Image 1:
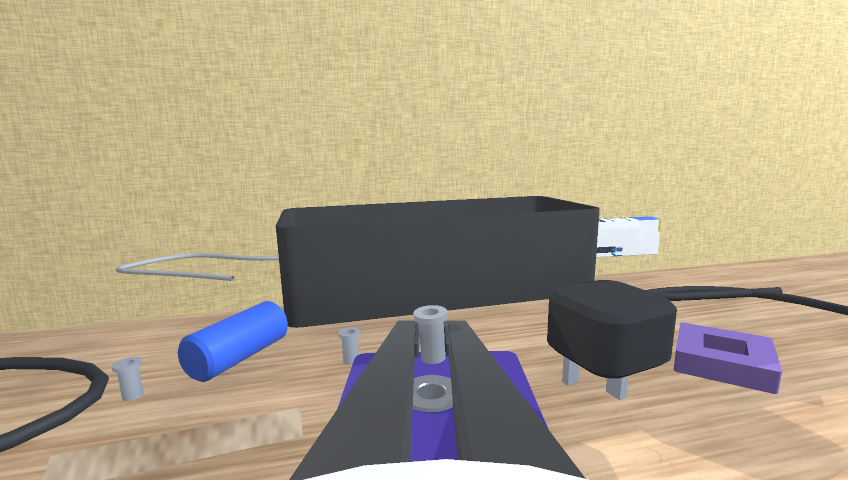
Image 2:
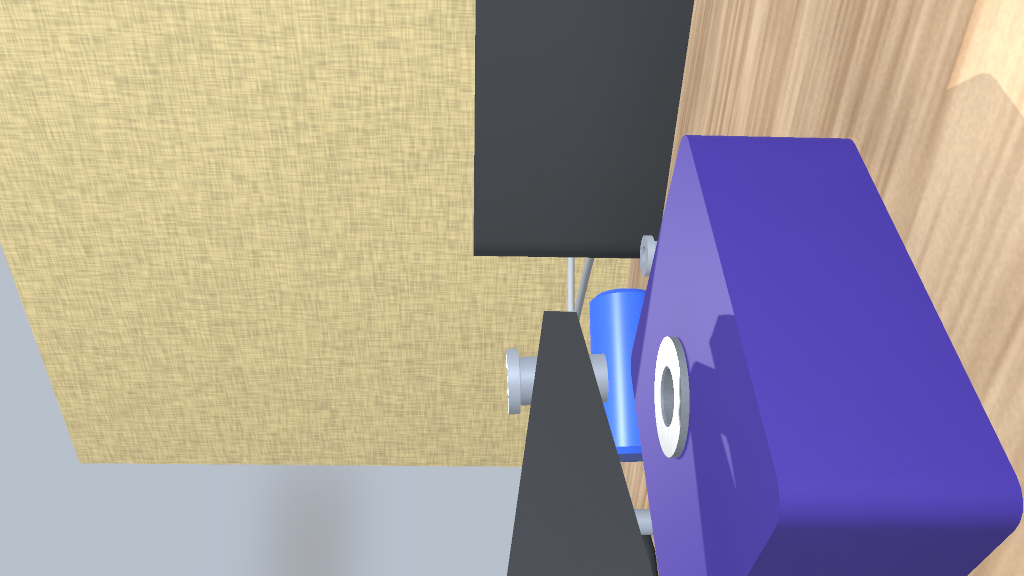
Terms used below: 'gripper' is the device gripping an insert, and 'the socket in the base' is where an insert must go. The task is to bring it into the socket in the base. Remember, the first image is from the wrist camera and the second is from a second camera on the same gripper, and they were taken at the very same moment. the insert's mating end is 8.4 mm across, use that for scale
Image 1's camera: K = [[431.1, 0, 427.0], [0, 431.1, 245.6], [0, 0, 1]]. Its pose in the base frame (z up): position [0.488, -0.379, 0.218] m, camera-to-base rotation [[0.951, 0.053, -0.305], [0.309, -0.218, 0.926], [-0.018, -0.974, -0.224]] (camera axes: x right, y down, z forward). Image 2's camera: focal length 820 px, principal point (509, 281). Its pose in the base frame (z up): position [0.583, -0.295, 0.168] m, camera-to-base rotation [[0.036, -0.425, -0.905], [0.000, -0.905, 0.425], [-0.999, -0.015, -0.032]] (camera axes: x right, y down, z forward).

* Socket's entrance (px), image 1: (431, 390)
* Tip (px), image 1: (433, 357)
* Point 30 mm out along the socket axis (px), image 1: (430, 308)
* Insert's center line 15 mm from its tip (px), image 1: (430, 317)
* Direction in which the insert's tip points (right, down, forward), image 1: [0.06, 0.97, 0.25]
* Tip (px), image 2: (604, 377)
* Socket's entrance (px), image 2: (667, 396)
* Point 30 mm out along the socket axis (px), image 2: (493, 394)
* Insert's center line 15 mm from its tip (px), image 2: (519, 381)
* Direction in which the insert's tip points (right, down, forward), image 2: [1.00, -0.04, 0.02]
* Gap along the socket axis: 10.6 mm
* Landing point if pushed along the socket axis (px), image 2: (665, 378)
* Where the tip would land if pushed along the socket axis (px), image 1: (433, 385)
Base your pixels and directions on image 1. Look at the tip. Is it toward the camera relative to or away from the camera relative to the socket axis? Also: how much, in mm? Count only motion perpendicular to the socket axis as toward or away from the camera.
Away, 3.2 mm
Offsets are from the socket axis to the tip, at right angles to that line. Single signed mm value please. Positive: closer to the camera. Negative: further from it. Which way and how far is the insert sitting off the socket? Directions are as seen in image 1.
-3.2
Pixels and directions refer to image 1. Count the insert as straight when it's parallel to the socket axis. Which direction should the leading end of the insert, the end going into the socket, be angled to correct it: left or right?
left
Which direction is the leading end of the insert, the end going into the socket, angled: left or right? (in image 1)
right
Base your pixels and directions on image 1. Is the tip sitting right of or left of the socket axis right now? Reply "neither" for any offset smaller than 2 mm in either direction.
neither
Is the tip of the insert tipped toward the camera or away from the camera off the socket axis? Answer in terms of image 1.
Away
